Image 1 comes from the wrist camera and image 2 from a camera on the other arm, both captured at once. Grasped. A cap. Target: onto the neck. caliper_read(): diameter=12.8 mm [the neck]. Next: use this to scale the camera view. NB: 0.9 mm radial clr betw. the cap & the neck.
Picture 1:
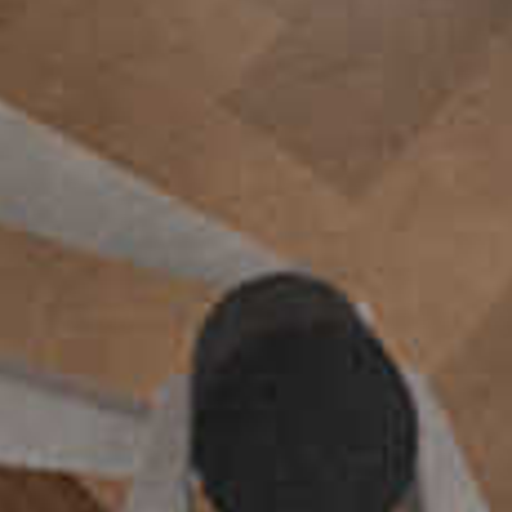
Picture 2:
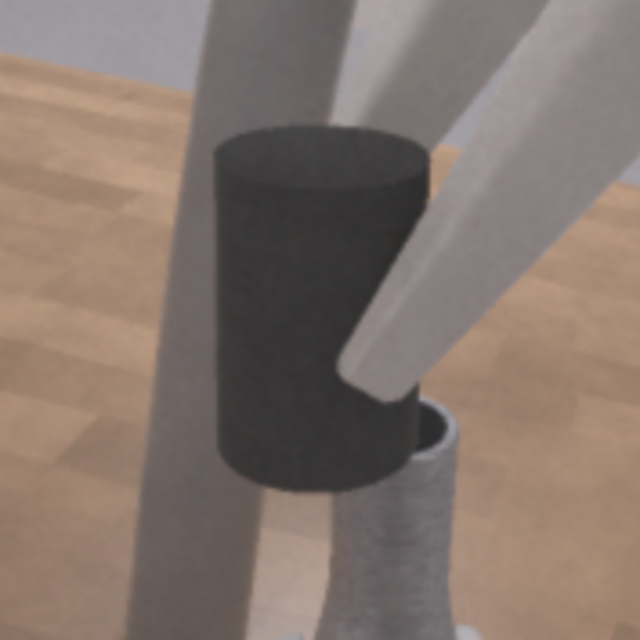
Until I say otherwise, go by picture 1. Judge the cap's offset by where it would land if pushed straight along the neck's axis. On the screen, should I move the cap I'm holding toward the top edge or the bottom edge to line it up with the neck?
bottom
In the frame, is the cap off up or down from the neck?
up
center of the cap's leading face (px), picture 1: (283, 366)
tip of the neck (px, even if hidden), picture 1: (289, 452)
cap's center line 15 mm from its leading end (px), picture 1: (294, 400)
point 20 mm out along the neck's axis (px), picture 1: (293, 507)
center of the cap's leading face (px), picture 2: (317, 439)
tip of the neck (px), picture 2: (396, 424)
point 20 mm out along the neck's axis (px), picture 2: (405, 245)
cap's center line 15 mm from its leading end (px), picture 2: (320, 298)
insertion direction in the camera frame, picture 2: [-0.05, 0.93, 0.36]
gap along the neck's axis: 0.1 cm
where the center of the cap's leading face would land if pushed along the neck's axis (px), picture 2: (317, 445)
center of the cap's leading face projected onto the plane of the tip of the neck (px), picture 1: (283, 365)
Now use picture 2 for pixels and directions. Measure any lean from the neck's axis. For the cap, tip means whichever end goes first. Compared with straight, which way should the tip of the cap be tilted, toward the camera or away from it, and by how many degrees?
Away from the camera, 3°
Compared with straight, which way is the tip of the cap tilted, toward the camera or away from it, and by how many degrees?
Toward the camera, 3°
